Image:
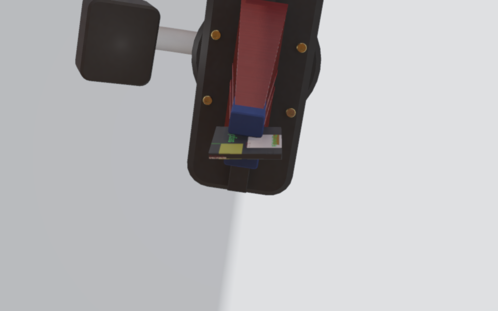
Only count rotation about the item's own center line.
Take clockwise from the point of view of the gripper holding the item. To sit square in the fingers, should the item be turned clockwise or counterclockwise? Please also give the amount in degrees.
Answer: Counterclockwise, 8°

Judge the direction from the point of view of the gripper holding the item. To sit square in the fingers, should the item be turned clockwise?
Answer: No

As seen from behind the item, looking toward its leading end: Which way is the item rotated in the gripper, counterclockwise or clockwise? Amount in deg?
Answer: Clockwise, 8°
